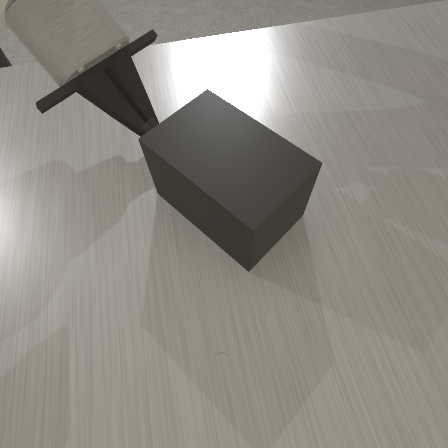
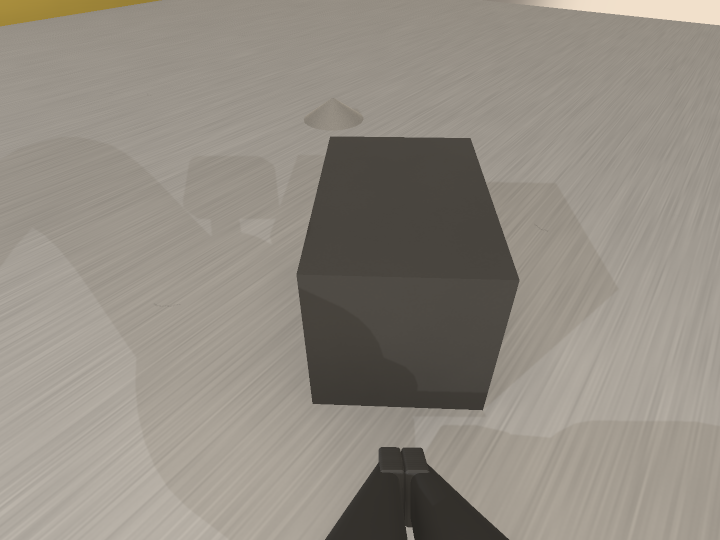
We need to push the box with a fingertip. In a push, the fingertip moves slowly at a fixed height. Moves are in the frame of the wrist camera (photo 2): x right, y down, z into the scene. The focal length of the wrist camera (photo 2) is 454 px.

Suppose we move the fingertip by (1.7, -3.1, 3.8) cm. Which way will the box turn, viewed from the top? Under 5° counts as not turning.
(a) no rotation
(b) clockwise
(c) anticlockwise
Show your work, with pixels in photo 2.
The push goes from (400, 472) to (437, 342).
In photo 2, it goes mostly up.
The center of mass is at (398, 259). Projected to the push's height, it's at (396, 290).
The push's line passes right of the center of mass.
Pushing up, right of the center of mass, turns it counterclockwise.
Answer: c

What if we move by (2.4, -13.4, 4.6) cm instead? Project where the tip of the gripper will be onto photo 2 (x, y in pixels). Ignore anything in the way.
(452, 76)

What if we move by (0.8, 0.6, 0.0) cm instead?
(428, 493)

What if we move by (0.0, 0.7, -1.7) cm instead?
(406, 529)
